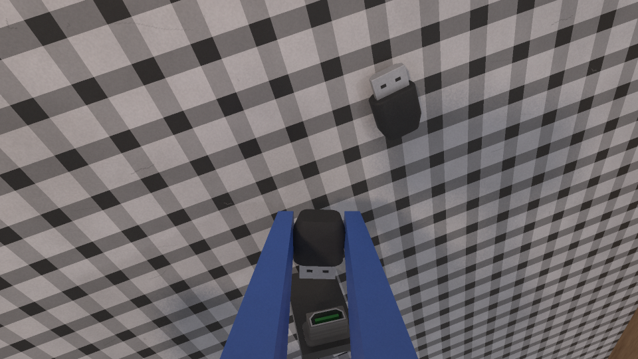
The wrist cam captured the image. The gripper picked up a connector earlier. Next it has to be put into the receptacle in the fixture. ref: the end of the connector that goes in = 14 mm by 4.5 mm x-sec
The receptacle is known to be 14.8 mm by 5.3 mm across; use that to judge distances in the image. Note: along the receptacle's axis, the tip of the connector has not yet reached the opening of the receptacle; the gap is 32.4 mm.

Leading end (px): x=317, y=275
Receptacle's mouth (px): x=326, y=316
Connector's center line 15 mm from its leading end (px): x=318, y=245
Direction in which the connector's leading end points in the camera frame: [-0.04, 0.87, 0.50]
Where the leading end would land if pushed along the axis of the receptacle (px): x=317, y=322
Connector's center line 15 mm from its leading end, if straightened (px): x=317, y=248
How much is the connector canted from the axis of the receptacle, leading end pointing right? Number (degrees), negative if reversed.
-2
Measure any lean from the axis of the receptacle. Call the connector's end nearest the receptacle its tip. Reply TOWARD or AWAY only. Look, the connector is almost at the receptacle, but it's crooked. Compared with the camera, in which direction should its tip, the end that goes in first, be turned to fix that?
AWAY
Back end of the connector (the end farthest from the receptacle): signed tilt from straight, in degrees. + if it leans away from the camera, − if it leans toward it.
5°
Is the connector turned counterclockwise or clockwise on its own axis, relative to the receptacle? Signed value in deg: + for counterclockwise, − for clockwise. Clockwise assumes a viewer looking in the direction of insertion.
-14
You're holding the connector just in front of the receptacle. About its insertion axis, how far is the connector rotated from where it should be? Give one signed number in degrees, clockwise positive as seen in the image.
+14°
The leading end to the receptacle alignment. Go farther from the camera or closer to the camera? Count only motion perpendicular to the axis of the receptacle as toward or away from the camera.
Farther
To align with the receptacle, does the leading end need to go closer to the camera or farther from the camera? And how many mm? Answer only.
3.2 mm farther
